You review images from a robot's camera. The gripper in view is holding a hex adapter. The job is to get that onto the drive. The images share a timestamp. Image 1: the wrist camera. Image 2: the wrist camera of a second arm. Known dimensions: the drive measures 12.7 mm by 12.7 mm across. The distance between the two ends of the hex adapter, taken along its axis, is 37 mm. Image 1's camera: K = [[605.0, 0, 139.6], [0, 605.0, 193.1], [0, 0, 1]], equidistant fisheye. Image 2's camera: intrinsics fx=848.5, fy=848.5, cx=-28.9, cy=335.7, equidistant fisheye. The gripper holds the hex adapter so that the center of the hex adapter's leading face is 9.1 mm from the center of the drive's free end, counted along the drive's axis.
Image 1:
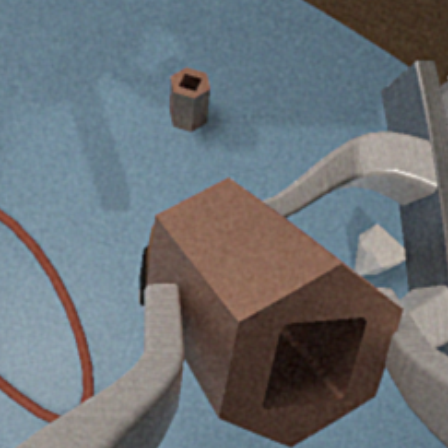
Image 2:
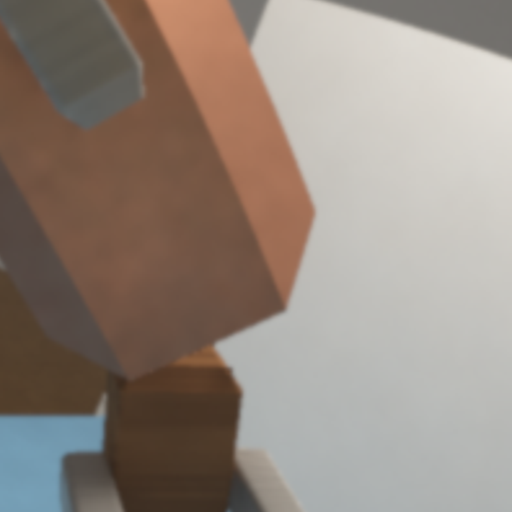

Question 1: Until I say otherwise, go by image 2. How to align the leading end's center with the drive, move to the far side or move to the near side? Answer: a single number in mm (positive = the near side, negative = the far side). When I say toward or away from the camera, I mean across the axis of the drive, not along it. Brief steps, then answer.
Leading end at [182, 277], drive at [174, 352]
Gap along the axis ≈ 9.1 mm
Pushed straight on, it lands at [175, 368]
Its miss has a component of 15.9 px to the near side
Scale that way ≈ 3.14 px/mm
Offset = 15.9 / 3.14 = 5.1 mm
Answer: -5.1
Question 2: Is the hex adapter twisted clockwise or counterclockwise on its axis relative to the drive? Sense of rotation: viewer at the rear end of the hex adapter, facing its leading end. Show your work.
Across its leading end, its midline runs from [57, 335] to [308, 218]
Matched to the drive, that would run from [57, 338] to [307, 216]
So it's rolled about 2° clockwise
Answer: clockwise
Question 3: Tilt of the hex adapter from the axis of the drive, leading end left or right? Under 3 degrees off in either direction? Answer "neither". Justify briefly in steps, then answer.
Leading end at [182, 277]
10 mm back along its center line: [139, 191]
If it were straight, that would be at [188, 172]
The difference has a component of 47.4 px left
At about 10.9 px/mm, that's 47.4 / 10.9 = 4.3 mm
Its rear end leans asin(4.3 / 10) = 25° that way, so its leading end points right
Answer: right
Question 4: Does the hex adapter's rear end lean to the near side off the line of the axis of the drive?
yes
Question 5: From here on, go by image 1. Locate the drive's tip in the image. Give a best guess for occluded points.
[184, 254]
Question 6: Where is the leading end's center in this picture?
[216, 253]
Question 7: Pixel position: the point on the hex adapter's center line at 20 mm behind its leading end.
[262, 304]
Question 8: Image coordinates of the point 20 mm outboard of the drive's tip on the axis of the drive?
[194, 241]
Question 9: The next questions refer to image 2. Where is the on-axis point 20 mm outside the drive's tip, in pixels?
[186, 158]
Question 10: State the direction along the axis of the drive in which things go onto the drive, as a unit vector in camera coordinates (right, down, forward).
[0.00, 0.95, 0.30]
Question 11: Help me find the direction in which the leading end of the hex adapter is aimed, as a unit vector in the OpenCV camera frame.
[0.50, 0.74, 0.45]
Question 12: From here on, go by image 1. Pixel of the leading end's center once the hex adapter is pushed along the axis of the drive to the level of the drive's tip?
[209, 258]
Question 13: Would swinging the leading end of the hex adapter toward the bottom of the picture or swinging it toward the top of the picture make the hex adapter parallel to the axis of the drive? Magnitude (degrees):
29 degrees down
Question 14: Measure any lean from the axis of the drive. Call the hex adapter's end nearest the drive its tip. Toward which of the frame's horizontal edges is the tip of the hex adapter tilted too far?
Toward the top edge
